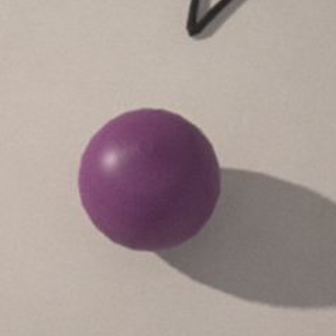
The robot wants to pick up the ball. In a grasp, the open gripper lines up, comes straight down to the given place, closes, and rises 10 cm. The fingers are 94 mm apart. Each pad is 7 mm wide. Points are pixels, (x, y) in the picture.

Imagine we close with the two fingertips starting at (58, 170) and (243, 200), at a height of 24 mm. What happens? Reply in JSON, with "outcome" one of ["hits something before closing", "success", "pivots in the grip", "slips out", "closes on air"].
{"outcome": "success"}
